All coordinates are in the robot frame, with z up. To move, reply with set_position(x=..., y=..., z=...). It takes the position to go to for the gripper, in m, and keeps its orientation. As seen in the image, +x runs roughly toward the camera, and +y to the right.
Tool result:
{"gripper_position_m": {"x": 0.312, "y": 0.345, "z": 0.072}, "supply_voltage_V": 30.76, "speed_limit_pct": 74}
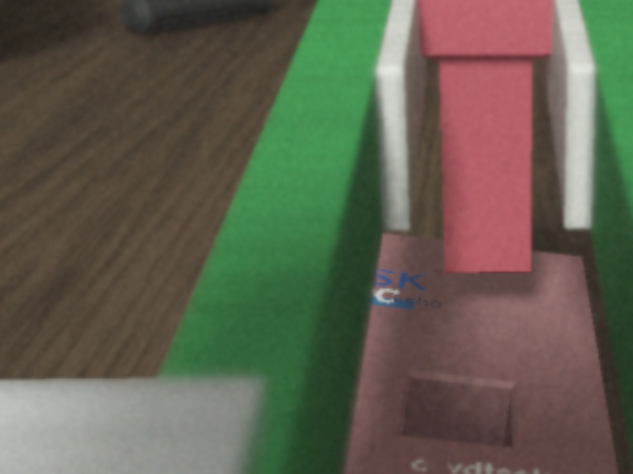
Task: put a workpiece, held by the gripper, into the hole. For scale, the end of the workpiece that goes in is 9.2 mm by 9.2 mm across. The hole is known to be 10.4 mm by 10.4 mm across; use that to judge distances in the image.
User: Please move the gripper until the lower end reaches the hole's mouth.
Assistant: set_position(x=0.328, y=0.344, z=0.063)

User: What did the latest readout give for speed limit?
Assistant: 74%
